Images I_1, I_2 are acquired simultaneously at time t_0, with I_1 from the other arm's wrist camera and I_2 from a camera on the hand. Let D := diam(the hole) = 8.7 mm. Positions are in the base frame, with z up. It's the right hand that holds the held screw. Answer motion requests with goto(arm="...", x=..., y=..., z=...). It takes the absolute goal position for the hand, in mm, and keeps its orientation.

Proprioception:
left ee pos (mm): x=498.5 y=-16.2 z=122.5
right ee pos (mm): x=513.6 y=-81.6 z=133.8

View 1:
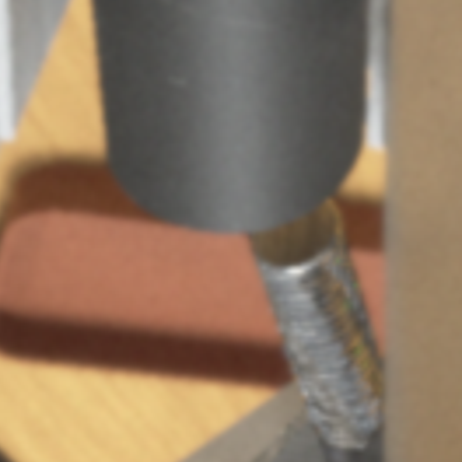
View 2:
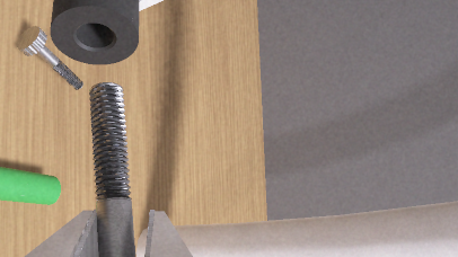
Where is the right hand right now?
x=513.6 y=-81.6 z=133.8
